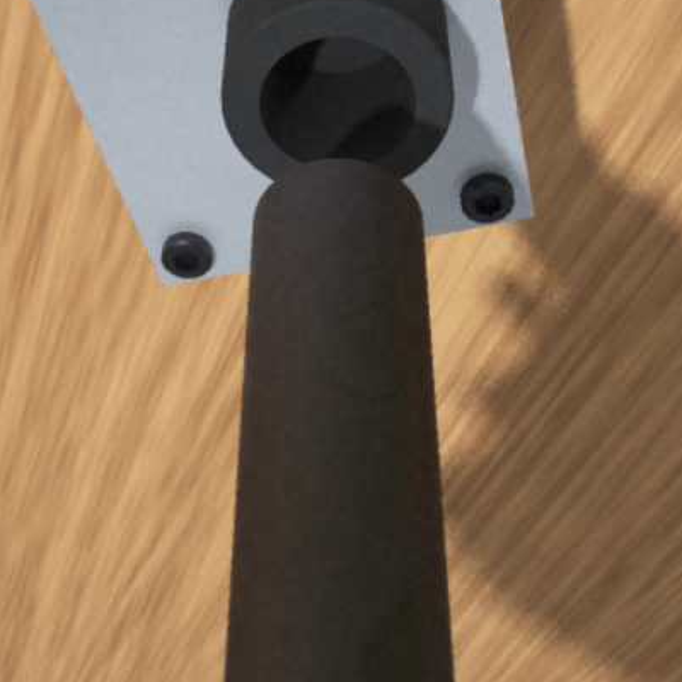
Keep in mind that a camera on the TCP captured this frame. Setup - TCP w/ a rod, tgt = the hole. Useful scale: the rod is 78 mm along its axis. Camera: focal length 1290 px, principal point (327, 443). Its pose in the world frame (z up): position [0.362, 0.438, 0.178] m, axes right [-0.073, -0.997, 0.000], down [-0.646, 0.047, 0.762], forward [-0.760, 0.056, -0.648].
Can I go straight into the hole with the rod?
Yes. It's lined up and straight, so guide it straight in.

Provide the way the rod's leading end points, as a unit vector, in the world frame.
[0.00, 0.00, -1.00]

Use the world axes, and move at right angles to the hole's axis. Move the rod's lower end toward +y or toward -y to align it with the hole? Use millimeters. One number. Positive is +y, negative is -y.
0.0
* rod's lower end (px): (338, 228)
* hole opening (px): (337, 106)
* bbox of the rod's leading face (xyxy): [253, 159, 423, 290]
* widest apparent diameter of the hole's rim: 157 px
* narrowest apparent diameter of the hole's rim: 132 px
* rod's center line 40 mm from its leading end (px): (338, 563)
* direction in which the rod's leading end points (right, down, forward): [0.00, -0.76, 0.65]
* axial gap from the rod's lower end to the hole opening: 20.2 mm
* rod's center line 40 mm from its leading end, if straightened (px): (340, 562)
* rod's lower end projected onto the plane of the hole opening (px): (337, 106)
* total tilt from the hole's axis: 0 degrees
